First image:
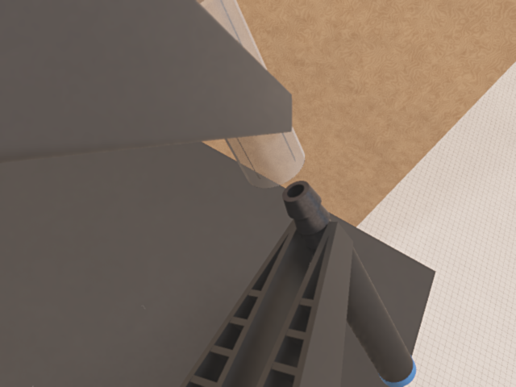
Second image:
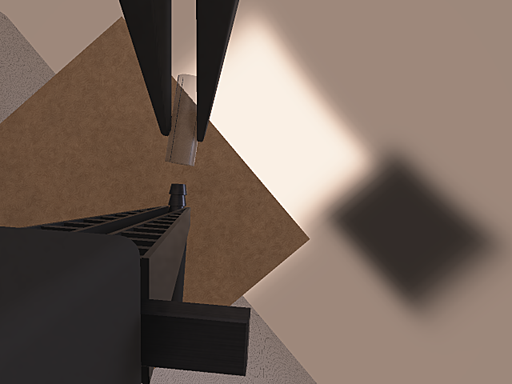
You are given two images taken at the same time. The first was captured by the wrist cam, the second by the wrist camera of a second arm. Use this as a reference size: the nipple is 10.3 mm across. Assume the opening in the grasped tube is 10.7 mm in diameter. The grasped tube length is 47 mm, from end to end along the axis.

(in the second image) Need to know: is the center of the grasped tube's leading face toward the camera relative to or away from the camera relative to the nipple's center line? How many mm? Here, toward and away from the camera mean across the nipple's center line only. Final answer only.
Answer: toward, 2.1 mm

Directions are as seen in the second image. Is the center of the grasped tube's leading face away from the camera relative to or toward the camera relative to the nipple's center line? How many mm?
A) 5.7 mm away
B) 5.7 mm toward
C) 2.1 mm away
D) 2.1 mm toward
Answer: D

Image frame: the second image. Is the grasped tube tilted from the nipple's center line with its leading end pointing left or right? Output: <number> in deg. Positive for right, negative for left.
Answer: -5

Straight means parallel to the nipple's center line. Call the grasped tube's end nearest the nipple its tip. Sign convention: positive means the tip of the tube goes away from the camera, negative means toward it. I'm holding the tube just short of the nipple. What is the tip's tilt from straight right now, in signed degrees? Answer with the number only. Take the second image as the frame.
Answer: 3
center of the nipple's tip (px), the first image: [295, 190]
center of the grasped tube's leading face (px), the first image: [275, 166]
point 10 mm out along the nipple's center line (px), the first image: [280, 163]
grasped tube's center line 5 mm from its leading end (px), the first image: [268, 152]
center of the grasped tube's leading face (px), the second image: [179, 163]
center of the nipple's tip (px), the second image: [178, 184]
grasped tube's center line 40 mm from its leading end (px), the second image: [190, 93]
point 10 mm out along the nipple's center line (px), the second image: [179, 166]
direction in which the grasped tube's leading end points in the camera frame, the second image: [-0.16, 0.99, 0.03]
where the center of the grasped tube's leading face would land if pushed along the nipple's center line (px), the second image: [178, 183]
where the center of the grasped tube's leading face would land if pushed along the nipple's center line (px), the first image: [293, 196]
